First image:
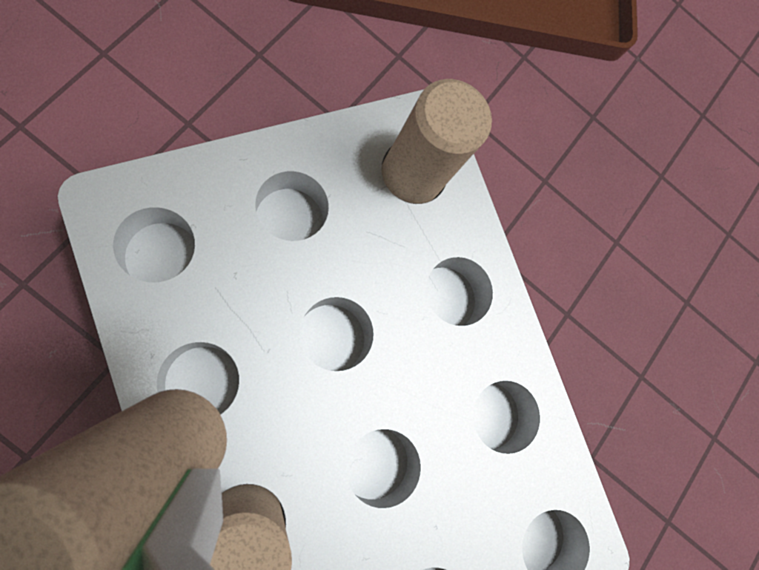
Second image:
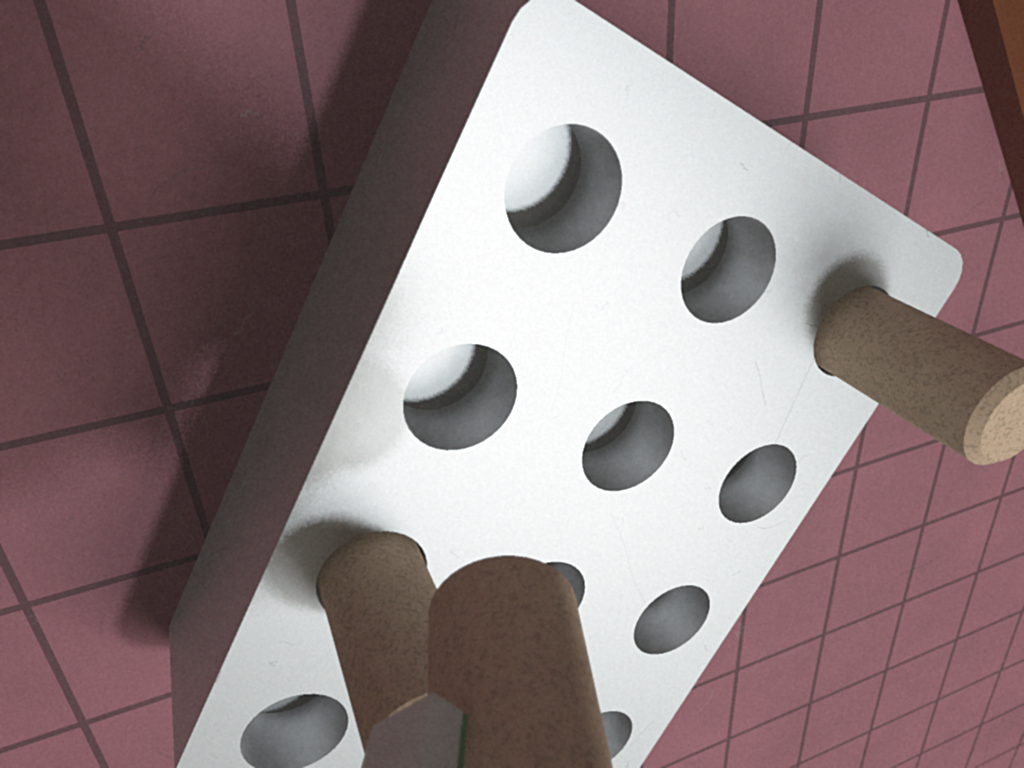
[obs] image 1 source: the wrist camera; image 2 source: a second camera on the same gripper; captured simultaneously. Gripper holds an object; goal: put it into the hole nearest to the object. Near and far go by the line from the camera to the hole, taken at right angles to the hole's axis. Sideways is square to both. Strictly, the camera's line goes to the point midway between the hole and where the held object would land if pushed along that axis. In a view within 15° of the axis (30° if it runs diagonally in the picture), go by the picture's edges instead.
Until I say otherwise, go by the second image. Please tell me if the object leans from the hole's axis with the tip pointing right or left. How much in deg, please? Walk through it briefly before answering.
Tip at [502, 603]
20 mm back along its center line: [513, 717]
If it were straight, that would be at [559, 709]
The difference has a component of 42.7 px left
At about 8.12 px/mm, that's 42.7 / 8.12 = 5.3 mm
Its tail end leans asin(5.3 / 20) = 15° that way, so its tip points right
Answer: Right, 15°
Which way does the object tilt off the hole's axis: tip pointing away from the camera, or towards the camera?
Away
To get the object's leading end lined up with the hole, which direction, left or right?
Right
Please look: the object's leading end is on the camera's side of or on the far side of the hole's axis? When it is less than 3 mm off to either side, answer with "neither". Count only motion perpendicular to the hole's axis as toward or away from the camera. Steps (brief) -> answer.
Tip at [502, 603], hole at [461, 398]
Gap along the axis ≈ 44.4 mm
Pushed straight in, it lands at [417, 448]
Its miss has a component of 19.2 px away from the camera
Scale that way ≈ 4.31 px/mm
Offset = 19.2 / 4.31 = 4.5 mm
Answer: Far side
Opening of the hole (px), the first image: [198, 381]
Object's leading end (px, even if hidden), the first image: [179, 437]
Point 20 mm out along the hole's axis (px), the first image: [191, 379]
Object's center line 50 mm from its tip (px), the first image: [46, 544]
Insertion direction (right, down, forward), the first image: [-0.21, 0.18, 0.96]
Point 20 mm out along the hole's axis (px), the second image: [500, 453]
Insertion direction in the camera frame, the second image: [-0.38, -0.45, 0.81]
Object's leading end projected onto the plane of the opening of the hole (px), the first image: [198, 427]
